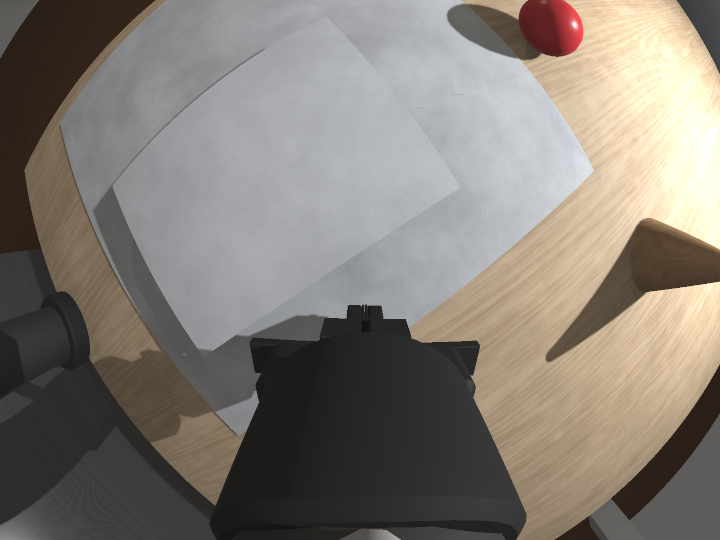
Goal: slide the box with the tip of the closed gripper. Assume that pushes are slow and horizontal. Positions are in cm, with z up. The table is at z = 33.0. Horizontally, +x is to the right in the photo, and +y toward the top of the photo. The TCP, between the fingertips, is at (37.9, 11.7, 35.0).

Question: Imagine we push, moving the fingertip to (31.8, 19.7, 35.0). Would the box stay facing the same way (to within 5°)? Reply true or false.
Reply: true

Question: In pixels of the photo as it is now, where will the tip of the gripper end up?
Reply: (264, 188)

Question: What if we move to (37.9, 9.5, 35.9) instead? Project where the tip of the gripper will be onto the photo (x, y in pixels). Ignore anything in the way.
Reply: (364, 355)

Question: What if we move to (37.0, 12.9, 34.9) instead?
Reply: (350, 297)
